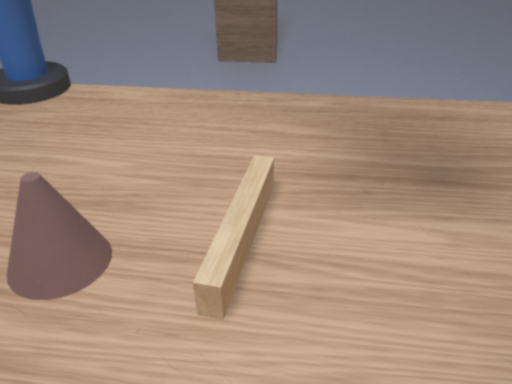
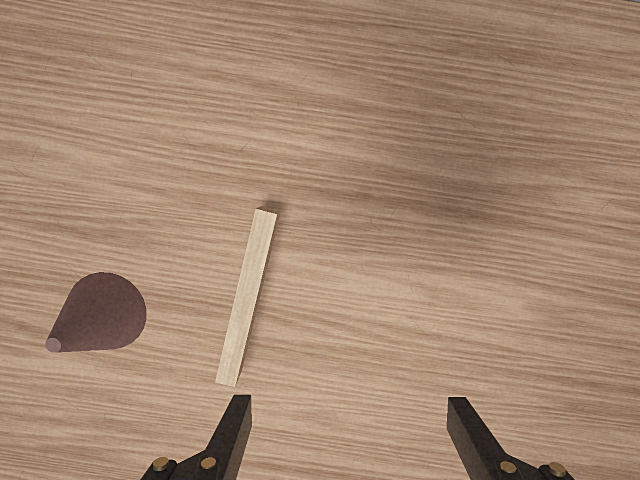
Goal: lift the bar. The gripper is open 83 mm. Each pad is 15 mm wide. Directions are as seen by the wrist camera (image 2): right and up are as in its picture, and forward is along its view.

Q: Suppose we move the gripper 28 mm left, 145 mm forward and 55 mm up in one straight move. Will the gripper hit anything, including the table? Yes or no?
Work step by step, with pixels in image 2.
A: Path of the gripper's tip: [349, 412] to [300, 262]
Height above the table: 166 mm to 14 mm
After 144 mm, a finger hits the bar at [246, 279].
Answer: Yes
